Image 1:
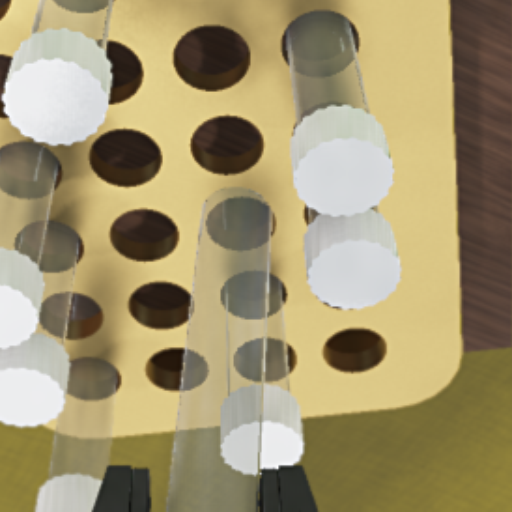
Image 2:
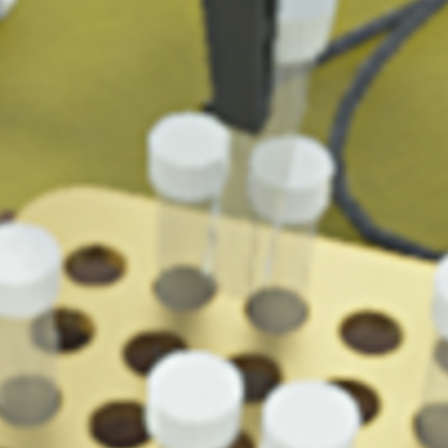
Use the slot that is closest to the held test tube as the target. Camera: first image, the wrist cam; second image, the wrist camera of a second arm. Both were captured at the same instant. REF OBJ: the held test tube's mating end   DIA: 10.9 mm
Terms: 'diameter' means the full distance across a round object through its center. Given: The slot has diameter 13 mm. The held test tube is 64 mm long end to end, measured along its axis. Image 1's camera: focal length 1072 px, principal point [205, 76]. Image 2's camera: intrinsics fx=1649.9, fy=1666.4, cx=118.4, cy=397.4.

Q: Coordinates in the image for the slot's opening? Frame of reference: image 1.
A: [227, 145]

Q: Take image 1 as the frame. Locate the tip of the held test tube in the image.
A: [237, 209]

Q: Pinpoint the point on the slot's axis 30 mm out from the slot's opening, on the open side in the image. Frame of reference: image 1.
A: [230, 263]

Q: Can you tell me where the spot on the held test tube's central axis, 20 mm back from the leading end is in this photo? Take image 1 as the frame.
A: [228, 312]

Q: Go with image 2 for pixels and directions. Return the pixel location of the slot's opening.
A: [249, 378]

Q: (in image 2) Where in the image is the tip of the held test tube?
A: [235, 274]

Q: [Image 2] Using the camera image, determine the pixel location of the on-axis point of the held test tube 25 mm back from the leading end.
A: [253, 175]

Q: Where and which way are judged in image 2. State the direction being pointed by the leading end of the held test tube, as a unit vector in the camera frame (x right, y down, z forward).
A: [-0.06, 0.56, 0.82]

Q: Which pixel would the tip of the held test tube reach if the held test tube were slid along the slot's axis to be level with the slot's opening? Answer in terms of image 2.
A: [229, 365]

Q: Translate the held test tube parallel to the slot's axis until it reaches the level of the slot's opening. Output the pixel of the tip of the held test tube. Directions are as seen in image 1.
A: [233, 124]

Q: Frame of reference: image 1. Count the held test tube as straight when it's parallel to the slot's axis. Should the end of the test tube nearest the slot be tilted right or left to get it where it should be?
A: left

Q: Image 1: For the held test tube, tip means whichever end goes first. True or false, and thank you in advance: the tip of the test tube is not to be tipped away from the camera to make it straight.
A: False

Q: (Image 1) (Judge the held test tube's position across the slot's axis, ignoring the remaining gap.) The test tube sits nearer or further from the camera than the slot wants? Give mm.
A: Nearer, 4.4 mm.

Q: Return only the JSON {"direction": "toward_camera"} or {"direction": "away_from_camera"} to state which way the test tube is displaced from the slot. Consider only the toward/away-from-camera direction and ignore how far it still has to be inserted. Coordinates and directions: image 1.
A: {"direction": "toward_camera"}

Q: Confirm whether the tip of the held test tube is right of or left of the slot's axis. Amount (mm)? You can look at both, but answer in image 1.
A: 1.3 mm right

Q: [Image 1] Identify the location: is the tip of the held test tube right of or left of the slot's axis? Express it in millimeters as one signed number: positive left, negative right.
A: -1.3
